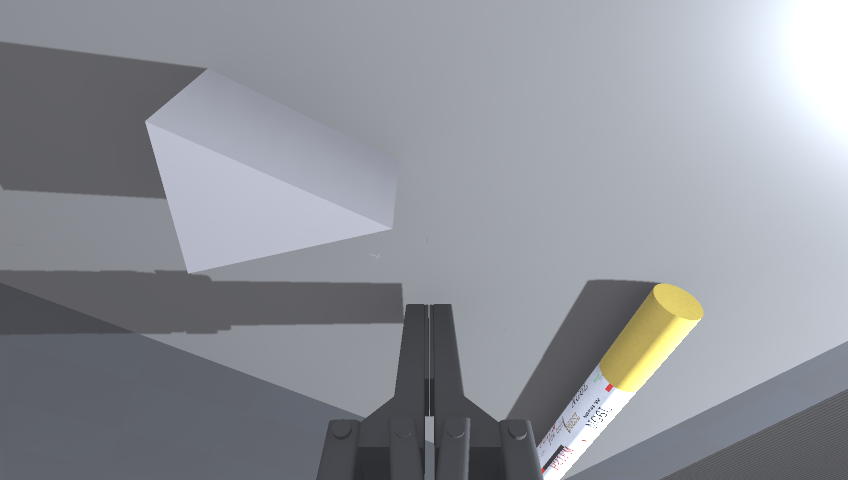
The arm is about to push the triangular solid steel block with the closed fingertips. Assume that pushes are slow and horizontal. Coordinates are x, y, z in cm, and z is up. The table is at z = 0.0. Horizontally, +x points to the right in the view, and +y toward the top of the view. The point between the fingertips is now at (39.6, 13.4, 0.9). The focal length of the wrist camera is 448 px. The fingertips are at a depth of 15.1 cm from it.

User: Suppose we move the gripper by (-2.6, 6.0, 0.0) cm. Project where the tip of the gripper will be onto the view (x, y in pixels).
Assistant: (328, 167)

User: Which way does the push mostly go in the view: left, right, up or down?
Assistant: up

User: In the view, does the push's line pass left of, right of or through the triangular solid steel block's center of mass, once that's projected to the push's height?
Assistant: Right of it

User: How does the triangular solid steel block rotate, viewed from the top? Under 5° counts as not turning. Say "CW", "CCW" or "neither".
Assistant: CCW
